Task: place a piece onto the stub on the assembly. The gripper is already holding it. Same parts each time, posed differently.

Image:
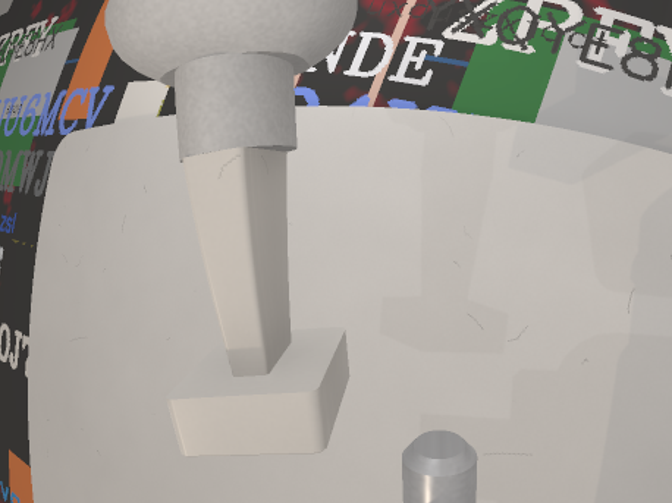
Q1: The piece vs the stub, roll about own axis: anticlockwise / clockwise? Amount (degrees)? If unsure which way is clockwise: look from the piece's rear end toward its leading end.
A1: 2° anticlockwise
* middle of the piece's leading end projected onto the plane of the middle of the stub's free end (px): [276, 442]

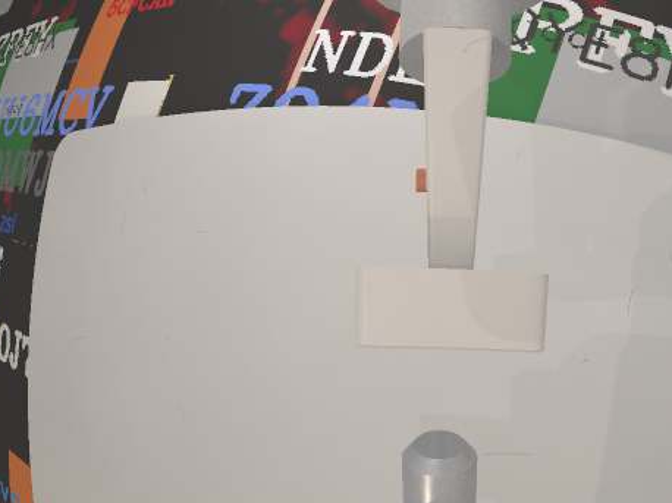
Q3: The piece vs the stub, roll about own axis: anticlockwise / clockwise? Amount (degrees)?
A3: 0°
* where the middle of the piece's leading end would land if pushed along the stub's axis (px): [447, 452]
